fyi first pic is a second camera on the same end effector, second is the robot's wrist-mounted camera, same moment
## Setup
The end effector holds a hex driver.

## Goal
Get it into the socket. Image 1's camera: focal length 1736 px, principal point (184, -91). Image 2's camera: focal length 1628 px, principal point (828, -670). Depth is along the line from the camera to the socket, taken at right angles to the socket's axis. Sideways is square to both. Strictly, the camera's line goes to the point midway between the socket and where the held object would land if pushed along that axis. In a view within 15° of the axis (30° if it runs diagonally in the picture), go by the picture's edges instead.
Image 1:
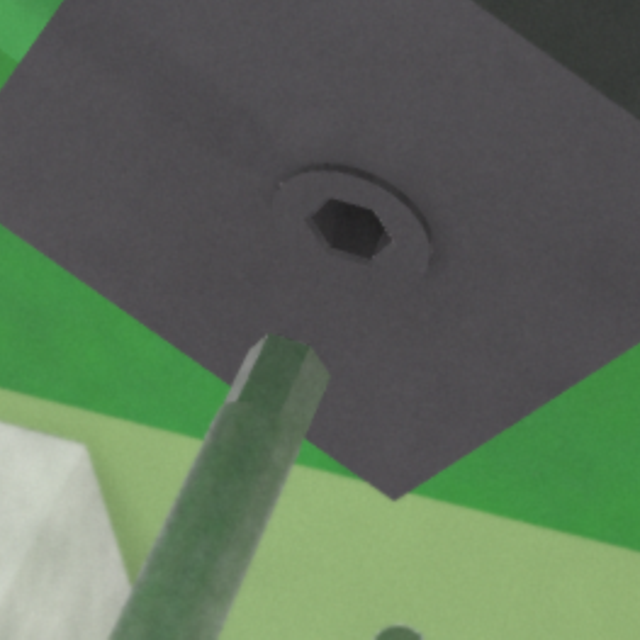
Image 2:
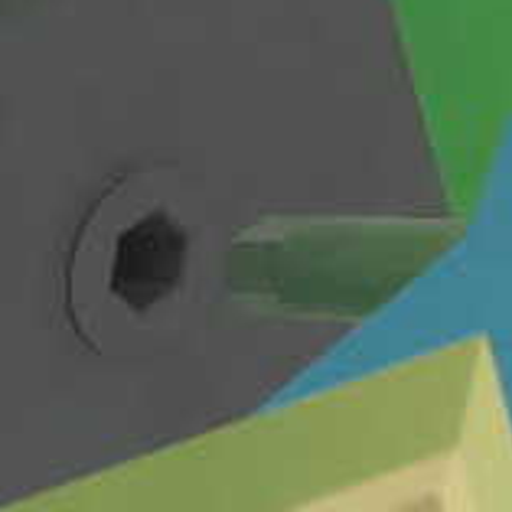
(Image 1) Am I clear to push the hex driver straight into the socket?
Yes. It's lined up and straight, so slide it straight in.
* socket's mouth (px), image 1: (349, 232)
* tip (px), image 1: (291, 359)
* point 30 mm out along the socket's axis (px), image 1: (255, 437)
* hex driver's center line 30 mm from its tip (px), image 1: (182, 596)
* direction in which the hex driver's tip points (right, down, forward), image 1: [0.40, -0.58, 0.71]
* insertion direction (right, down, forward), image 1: [0.40, -0.58, 0.71]
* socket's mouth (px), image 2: (150, 260)
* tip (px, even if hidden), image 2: (254, 265)
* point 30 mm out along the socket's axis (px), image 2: (316, 267)
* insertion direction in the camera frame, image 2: [-0.80, 0.28, 0.53]
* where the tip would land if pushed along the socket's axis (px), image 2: (150, 261)
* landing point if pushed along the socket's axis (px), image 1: (349, 232)
